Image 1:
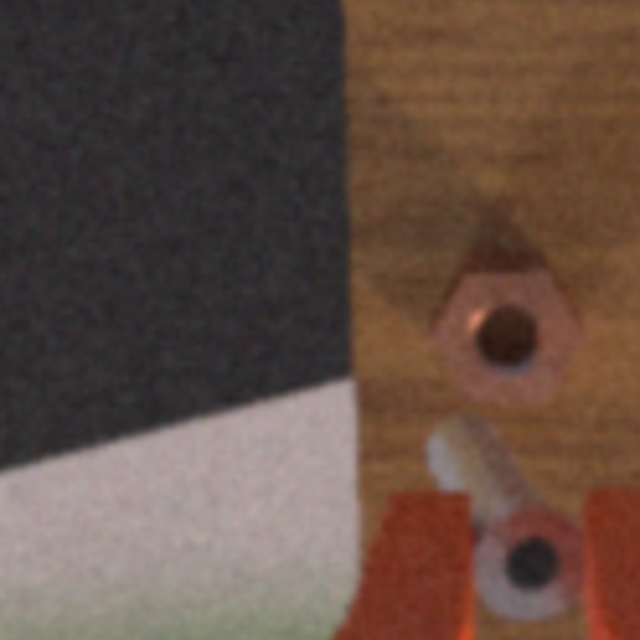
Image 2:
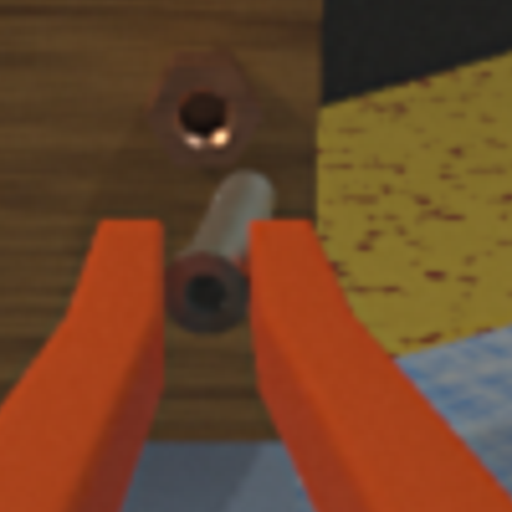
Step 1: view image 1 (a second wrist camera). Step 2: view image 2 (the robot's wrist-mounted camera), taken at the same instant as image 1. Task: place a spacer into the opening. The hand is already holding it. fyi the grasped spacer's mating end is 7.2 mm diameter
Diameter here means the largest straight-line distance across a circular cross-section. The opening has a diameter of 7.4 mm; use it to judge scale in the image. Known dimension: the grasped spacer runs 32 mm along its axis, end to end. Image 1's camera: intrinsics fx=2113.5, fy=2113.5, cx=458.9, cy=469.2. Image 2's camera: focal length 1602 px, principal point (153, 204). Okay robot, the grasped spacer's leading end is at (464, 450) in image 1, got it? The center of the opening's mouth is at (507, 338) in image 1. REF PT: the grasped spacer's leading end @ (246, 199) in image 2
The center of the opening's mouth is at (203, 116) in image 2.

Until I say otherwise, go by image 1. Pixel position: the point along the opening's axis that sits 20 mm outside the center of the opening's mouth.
(509, 388)

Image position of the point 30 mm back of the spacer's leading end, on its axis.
(528, 558)

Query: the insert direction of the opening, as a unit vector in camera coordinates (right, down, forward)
[0.01, -0.32, 0.95]

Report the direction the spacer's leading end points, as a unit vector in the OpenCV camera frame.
[-0.17, -0.30, 0.94]

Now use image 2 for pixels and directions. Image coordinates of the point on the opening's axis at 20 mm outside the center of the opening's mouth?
(206, 155)

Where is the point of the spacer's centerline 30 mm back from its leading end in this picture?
(207, 289)

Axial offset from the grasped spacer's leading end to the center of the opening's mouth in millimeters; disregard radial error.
39.8 mm

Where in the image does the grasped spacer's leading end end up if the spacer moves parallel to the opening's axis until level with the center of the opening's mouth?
(234, 114)

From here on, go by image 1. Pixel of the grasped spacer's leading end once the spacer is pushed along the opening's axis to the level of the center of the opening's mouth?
(467, 341)

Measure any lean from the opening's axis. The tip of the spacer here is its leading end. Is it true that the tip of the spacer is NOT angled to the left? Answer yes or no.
no

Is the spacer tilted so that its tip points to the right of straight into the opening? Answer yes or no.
no

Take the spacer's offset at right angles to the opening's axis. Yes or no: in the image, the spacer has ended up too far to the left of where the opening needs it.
Yes
